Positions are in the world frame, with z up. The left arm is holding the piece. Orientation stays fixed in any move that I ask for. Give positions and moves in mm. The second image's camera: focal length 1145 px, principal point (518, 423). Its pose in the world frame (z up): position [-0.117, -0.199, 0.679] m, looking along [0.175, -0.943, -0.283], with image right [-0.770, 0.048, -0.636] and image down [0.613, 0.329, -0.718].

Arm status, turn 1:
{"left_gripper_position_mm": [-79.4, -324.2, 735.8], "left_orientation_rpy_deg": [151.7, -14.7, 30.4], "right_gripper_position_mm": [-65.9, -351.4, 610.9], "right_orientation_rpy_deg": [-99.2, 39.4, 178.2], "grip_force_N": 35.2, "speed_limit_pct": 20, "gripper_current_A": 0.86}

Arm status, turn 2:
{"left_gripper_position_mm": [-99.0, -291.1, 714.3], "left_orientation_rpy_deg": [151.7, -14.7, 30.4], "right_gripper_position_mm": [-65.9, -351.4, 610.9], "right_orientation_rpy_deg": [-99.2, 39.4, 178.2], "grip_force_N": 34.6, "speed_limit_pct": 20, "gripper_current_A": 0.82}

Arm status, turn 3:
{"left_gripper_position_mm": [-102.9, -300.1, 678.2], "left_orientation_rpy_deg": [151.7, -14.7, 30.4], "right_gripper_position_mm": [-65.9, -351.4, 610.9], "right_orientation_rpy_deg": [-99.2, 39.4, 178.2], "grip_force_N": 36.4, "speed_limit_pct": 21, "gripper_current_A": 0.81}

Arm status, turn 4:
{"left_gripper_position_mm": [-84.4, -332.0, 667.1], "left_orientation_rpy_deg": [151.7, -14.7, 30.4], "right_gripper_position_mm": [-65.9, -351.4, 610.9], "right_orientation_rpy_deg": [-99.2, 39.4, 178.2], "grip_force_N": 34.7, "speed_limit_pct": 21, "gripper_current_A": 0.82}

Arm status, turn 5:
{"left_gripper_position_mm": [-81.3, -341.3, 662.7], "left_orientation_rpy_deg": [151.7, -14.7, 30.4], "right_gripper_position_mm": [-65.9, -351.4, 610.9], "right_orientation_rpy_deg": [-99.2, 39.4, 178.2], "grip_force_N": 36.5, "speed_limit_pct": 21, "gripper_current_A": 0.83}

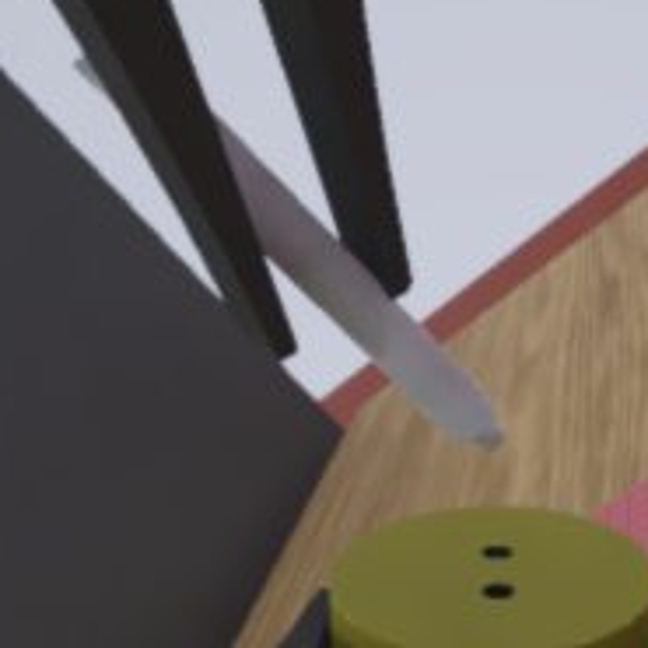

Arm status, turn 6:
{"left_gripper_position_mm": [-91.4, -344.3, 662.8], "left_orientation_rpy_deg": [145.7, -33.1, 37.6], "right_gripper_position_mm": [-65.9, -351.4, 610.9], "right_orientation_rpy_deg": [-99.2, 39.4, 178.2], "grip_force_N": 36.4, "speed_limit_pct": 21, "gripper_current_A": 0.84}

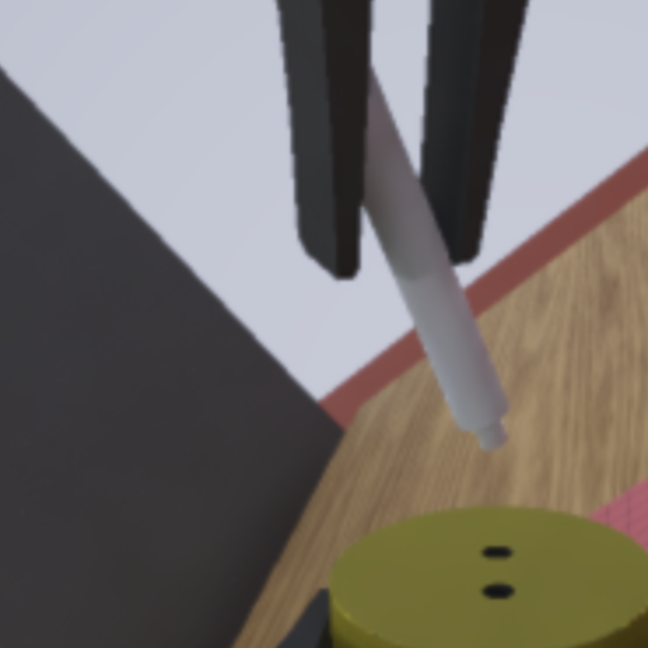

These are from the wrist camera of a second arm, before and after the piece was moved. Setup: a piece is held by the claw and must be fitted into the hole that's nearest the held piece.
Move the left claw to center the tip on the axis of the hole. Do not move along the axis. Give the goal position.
[-91.6, -344.2, 662.6]

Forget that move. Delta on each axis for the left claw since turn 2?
[7.6, -53.2, -51.5]
